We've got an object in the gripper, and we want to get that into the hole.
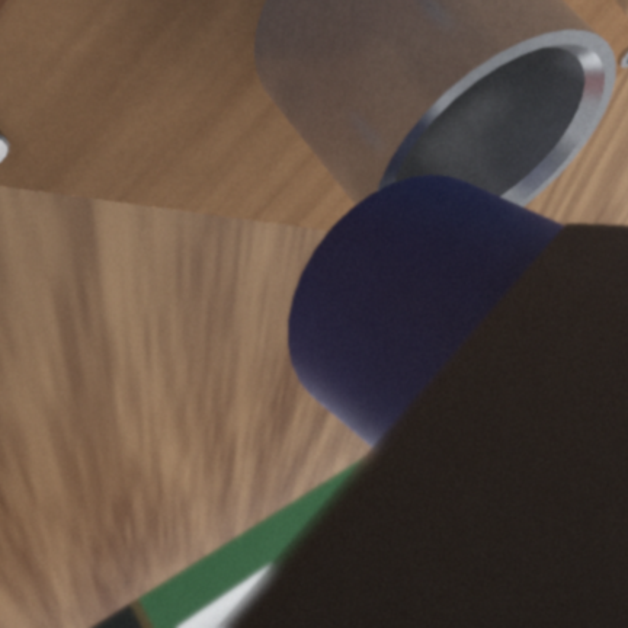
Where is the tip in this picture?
[411, 296]
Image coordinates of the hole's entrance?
[505, 150]
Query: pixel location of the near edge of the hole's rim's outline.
[476, 93]
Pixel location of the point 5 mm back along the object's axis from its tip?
[437, 311]
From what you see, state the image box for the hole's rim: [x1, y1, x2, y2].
[403, 57, 593, 232]
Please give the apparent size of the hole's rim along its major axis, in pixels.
234
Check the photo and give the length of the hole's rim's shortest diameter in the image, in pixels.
107
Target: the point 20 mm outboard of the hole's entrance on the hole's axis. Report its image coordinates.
[601, 255]
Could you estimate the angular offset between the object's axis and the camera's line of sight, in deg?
45
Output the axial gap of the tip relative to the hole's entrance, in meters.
0.0088
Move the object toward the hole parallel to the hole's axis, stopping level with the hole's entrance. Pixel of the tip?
[371, 245]
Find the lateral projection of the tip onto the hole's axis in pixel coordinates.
[546, 195]
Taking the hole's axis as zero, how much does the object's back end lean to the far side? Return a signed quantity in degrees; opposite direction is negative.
-23
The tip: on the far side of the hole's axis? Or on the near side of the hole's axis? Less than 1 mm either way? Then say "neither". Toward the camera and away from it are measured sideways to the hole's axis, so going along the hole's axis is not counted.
near side
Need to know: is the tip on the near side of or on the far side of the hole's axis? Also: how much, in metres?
0.0024 m to the near side
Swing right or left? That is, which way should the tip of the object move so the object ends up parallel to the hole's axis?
right
